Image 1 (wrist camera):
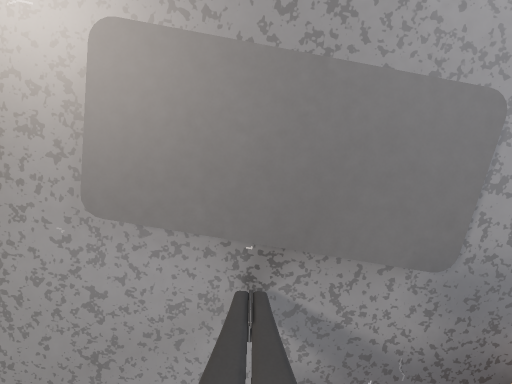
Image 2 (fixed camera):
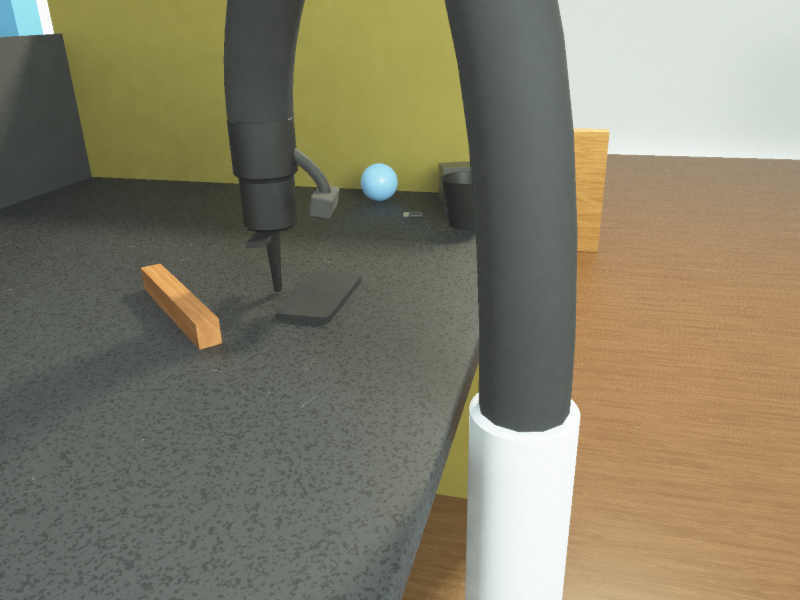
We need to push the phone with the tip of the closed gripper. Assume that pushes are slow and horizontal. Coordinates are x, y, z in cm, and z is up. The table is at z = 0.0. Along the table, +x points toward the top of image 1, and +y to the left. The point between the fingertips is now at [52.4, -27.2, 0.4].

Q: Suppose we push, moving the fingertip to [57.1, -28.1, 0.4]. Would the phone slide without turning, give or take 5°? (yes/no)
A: yes

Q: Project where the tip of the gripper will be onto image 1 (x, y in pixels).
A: [276, 178]
